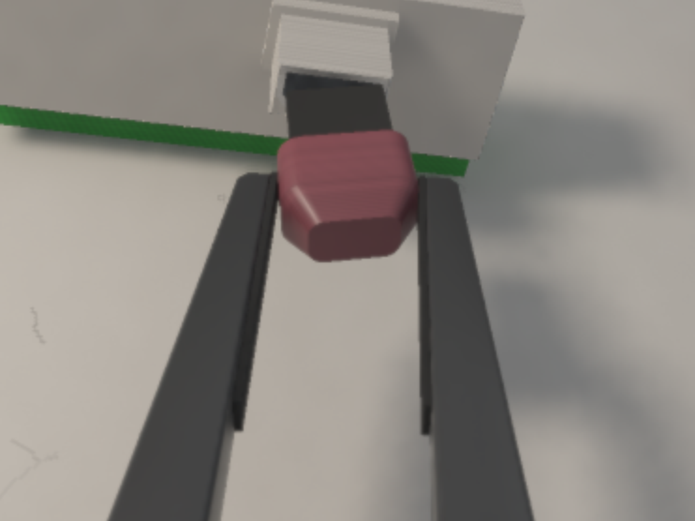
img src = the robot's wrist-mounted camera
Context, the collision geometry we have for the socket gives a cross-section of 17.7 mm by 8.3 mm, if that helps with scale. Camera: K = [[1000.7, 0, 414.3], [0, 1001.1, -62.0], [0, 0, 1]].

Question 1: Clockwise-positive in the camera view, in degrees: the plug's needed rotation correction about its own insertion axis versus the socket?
10°

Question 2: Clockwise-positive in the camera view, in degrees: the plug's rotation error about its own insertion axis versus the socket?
-10°

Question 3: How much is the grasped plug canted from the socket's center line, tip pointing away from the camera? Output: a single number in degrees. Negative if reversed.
0

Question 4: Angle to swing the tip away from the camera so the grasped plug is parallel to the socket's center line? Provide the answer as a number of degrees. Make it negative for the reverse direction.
0

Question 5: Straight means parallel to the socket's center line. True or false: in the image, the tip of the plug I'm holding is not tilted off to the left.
False

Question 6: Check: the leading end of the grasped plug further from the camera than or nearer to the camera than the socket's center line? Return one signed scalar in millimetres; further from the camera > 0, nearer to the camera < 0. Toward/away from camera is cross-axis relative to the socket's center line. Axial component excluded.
-2.8

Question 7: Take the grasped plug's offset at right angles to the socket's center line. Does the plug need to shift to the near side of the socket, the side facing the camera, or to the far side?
far
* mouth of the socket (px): [330, 95]
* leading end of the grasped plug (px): [334, 104]
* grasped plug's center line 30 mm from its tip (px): [352, 226]
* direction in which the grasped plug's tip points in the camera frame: [-0.16, -0.48, 0.86]

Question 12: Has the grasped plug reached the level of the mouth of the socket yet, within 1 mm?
no
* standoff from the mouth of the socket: 6.1 mm
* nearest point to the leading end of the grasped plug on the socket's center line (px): [330, 116]
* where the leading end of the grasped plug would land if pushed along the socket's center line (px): [333, 83]
